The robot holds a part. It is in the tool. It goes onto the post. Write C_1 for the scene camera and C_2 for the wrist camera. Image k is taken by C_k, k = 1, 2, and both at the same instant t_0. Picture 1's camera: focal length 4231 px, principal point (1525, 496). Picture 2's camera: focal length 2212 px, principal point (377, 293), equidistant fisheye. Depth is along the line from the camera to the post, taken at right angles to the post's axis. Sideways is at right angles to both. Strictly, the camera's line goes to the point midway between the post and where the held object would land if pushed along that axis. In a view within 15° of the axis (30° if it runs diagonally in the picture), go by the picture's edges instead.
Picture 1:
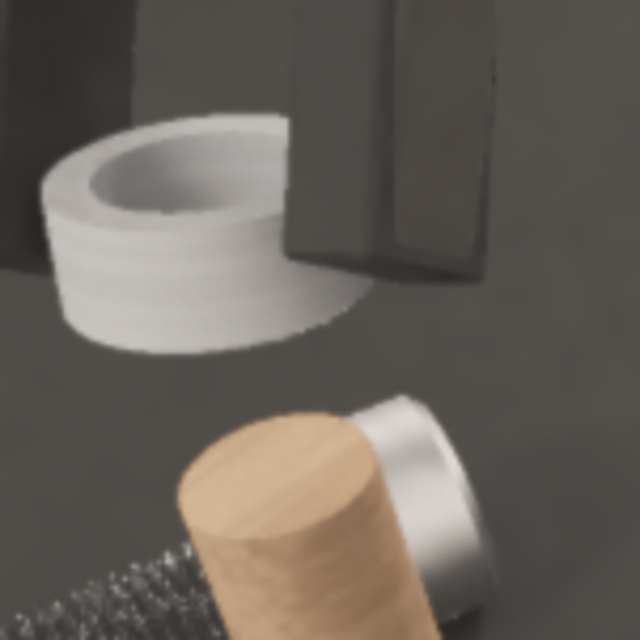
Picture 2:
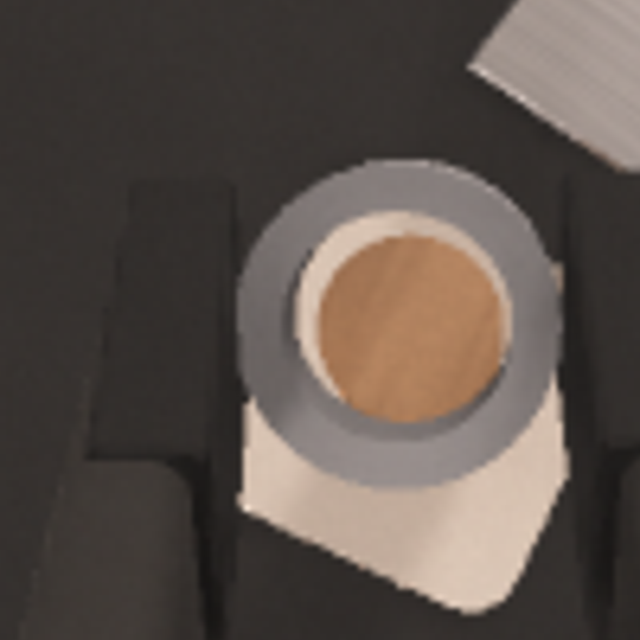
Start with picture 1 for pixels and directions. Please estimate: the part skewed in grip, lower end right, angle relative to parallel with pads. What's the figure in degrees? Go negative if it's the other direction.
-3.3
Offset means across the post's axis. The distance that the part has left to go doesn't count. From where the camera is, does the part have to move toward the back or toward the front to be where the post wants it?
front
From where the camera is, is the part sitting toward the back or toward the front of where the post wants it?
back
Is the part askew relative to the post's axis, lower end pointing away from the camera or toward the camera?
toward
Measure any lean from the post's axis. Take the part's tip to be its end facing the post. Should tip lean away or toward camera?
away
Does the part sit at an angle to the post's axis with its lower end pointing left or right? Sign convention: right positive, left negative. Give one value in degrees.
-9.1
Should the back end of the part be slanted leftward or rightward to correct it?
It should be slanted leftward.
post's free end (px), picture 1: (277, 475)
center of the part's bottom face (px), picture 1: (221, 291)
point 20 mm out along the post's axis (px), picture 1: (208, 284)
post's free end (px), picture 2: (409, 327)
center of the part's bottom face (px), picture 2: (404, 314)
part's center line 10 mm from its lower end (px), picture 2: (397, 327)
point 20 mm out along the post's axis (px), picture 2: (403, 292)
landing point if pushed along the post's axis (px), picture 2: (411, 343)
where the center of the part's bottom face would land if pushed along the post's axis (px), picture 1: (283, 465)
